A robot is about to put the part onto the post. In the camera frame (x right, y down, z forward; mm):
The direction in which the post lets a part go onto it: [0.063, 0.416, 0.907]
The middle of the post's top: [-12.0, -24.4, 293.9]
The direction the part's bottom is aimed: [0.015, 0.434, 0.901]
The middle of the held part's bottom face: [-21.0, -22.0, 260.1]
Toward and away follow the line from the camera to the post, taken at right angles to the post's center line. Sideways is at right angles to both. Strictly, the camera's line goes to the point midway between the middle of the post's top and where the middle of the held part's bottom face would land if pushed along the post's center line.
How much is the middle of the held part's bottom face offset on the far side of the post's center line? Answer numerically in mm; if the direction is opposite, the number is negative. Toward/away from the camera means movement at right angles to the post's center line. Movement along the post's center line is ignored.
-14.2

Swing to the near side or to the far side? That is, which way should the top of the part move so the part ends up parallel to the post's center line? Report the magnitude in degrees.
0°

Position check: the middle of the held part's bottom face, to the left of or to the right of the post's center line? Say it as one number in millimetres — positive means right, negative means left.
-10.6

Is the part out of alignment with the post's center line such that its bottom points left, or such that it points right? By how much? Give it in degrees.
left, 3°
